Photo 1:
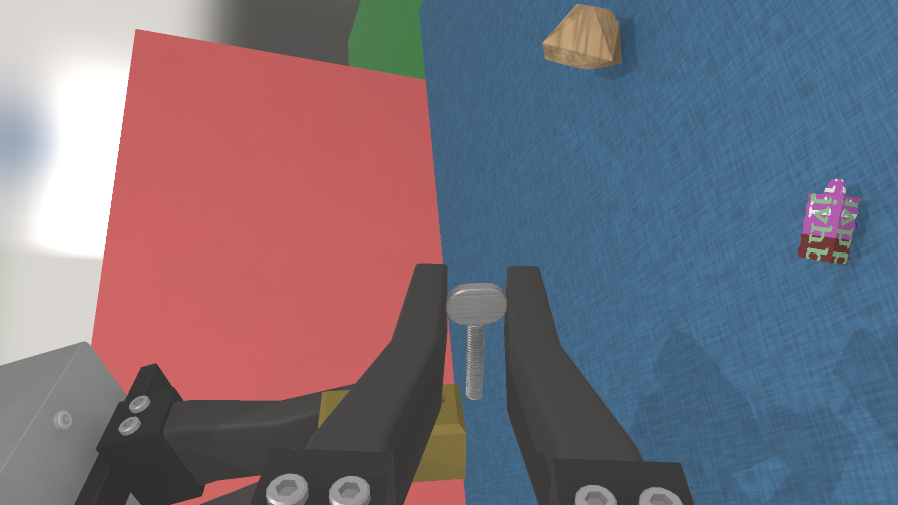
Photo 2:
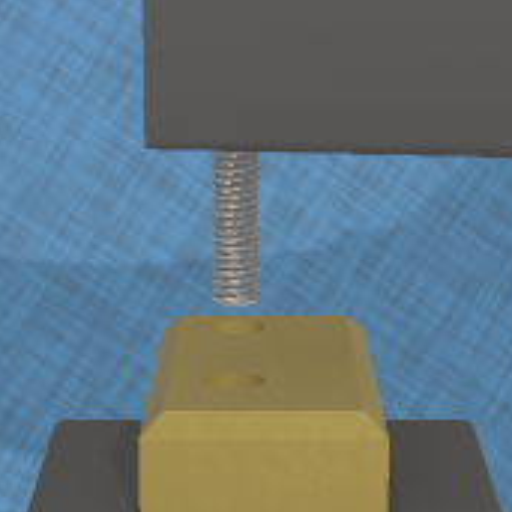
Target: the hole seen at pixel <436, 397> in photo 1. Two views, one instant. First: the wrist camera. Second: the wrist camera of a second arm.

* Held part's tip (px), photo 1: [474, 394]
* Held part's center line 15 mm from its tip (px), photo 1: [475, 342]
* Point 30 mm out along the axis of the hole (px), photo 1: [435, 288]
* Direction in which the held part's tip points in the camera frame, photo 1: [0.00, 0.86, 0.51]
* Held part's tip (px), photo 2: [236, 301]
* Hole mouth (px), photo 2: [237, 326]
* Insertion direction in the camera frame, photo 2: [0.01, 0.97, 0.24]
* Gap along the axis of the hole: 0 mm
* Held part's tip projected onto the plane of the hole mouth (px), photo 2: [236, 303]
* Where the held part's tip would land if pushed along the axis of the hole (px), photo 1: [474, 394]
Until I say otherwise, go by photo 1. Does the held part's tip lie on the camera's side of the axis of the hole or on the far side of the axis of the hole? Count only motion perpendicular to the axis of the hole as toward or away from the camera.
Far side
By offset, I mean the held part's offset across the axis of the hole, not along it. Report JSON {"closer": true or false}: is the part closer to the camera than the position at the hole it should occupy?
{"closer": false}
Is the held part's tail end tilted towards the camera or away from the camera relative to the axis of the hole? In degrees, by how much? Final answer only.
0°
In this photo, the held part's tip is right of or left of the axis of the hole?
Right
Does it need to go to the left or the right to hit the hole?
left
